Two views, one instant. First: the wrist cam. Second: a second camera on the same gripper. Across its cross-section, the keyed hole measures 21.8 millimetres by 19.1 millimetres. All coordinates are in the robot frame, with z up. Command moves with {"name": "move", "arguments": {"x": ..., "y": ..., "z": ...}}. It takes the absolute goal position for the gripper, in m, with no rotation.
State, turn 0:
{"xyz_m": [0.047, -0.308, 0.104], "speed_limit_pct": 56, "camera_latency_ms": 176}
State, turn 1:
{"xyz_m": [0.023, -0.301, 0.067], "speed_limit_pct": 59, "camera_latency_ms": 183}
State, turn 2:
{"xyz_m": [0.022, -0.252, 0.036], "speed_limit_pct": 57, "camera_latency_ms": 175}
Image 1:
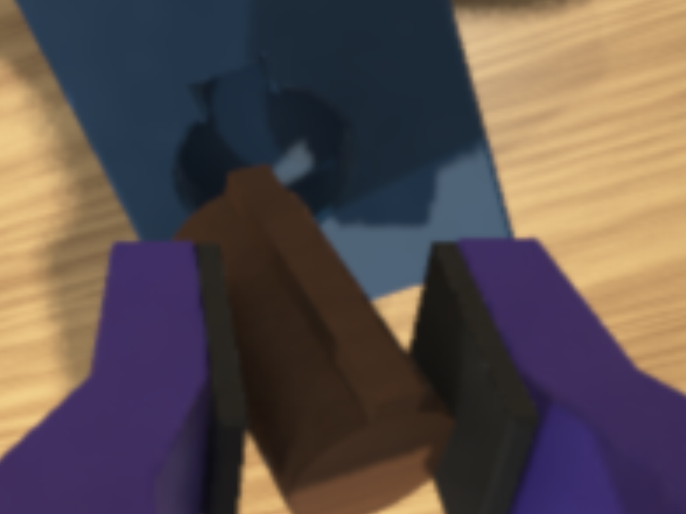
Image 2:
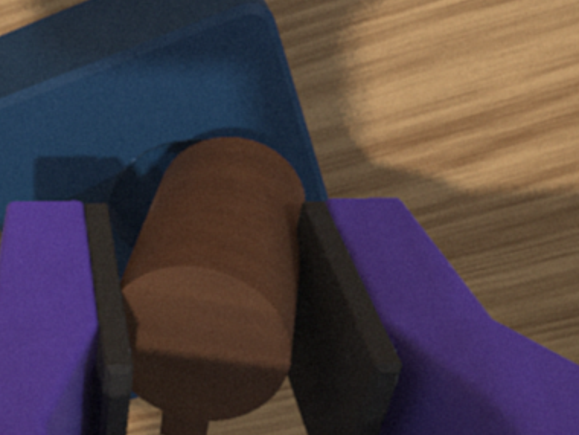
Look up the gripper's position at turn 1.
[0.023, -0.301, 0.067]

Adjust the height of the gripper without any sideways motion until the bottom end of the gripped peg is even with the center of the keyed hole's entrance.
{"name": "move", "arguments": {"x": 0.022, "y": -0.252, "z": 0.029}}

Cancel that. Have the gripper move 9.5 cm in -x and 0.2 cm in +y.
{"name": "move", "arguments": {"x": -0.073, "y": -0.250, "z": 0.036}}
